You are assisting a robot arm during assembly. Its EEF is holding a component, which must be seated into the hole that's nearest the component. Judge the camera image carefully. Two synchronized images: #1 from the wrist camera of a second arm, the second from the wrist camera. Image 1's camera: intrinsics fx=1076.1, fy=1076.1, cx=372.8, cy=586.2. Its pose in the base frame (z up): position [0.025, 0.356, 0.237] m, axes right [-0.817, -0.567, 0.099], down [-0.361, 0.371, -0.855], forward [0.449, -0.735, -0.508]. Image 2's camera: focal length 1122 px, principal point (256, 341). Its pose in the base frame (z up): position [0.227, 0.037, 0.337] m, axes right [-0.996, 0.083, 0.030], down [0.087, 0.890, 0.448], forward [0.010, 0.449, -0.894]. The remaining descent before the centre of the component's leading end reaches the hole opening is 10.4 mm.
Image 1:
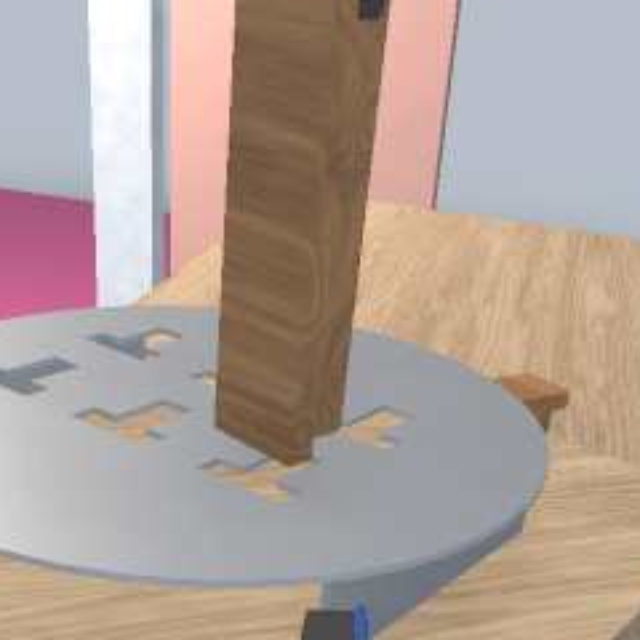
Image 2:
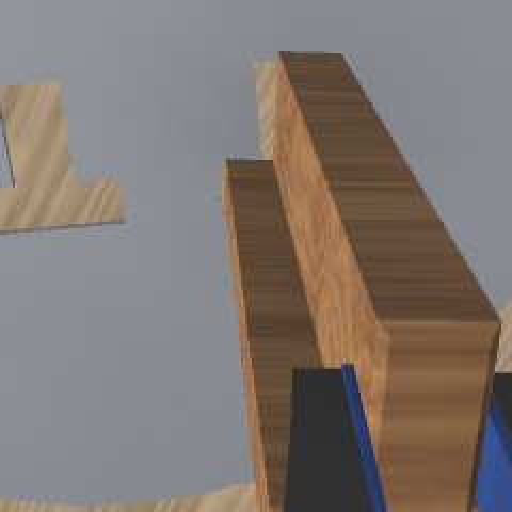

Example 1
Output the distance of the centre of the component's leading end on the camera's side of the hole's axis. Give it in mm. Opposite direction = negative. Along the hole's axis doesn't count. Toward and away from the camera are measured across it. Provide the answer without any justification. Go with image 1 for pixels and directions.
-2.0
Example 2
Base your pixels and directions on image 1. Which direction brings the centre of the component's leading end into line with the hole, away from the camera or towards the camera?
towards
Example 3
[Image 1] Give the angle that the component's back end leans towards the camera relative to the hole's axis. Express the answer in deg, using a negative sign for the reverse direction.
1
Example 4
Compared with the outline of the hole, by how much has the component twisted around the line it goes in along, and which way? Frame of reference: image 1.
Clockwise, 7°.
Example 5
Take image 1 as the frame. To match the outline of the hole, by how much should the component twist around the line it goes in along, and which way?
Anticlockwise, 7°.
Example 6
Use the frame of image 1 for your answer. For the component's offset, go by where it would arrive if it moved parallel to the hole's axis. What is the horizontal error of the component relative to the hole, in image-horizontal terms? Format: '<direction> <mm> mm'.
right 4.6 mm
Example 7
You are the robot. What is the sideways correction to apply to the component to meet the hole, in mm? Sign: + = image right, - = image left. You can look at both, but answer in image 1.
-4.6 mm
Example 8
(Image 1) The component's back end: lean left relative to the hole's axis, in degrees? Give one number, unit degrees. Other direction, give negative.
-1
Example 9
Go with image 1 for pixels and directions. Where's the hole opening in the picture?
(272, 468)
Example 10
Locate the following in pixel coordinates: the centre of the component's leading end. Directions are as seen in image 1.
(288, 436)
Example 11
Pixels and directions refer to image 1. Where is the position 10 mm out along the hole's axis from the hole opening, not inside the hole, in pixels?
(273, 439)
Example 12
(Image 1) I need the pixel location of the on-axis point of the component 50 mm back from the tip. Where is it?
(303, 279)
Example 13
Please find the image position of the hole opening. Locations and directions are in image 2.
(291, 136)
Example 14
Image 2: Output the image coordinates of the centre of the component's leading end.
(304, 129)
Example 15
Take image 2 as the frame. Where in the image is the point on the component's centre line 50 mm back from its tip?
(333, 209)
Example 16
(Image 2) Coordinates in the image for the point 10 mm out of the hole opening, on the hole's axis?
(294, 149)
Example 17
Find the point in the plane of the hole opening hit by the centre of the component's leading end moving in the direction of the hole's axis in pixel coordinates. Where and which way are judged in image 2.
(301, 116)
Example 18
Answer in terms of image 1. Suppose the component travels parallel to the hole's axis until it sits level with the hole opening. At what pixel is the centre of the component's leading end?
(286, 467)
